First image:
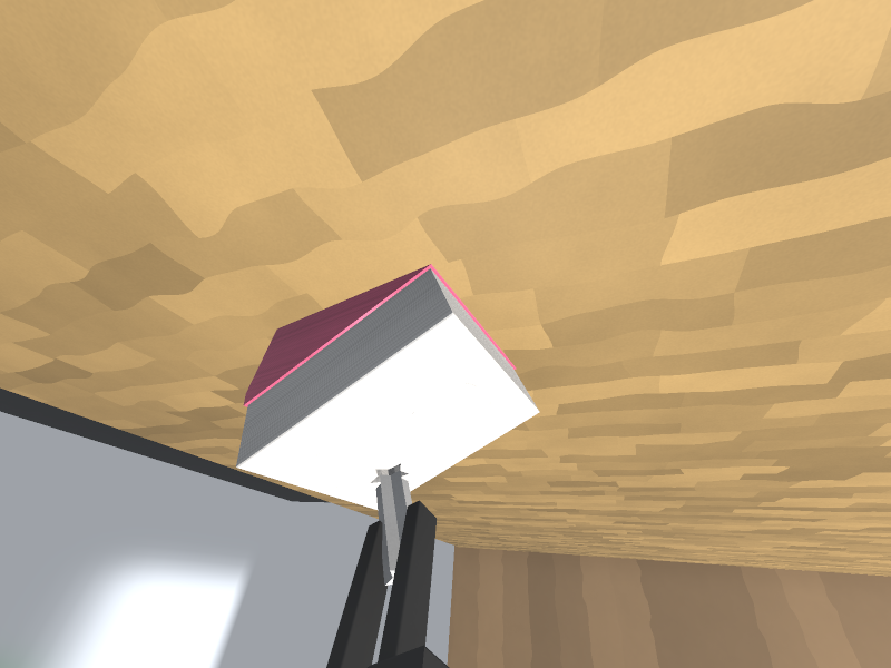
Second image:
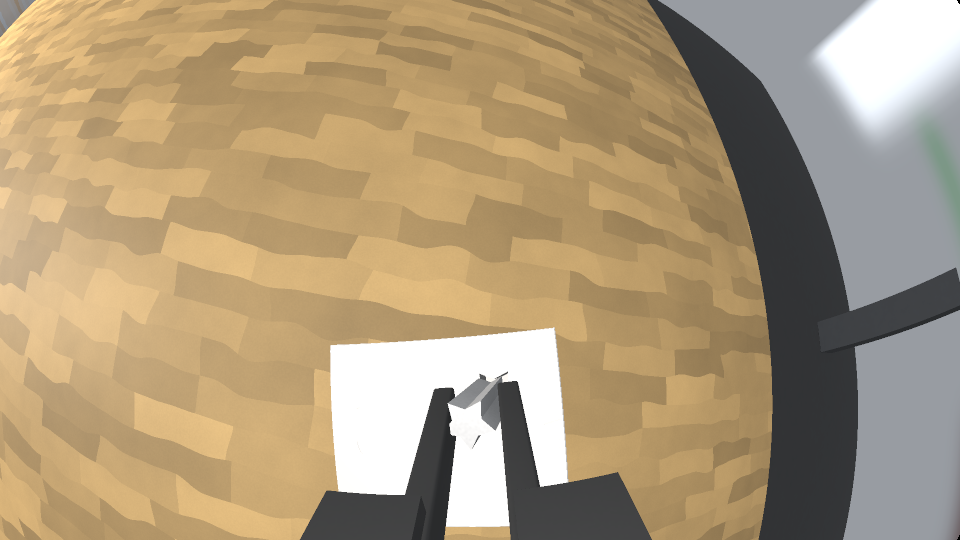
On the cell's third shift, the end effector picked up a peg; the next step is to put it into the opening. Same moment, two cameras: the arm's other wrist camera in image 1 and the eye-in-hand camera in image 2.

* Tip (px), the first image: (391, 481)
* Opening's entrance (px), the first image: (389, 475)
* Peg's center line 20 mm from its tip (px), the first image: (398, 534)
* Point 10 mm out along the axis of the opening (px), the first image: (393, 501)
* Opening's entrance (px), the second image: (495, 392)
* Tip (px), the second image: (492, 392)
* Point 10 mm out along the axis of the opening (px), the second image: (491, 393)
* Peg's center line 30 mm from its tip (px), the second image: (469, 421)
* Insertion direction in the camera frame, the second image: [0.14, 0.31, 0.94]
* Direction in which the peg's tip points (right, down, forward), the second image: [0.21, 0.13, 0.97]
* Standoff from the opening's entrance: 2.8 mm
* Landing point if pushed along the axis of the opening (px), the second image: (493, 392)
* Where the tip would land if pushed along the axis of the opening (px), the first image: (390, 474)

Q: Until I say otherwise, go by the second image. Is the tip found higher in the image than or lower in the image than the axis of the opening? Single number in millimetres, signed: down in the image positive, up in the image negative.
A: 0.1

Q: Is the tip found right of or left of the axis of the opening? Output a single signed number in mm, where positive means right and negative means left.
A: -0.6

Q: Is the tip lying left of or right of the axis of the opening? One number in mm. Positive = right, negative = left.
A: -0.6

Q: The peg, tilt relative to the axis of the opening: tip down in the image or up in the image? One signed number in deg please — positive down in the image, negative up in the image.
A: -10

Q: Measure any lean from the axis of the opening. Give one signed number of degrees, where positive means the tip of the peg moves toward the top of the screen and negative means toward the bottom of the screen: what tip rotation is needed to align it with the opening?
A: -10

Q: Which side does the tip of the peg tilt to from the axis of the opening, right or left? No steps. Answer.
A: Right

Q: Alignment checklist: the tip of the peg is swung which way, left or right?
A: right
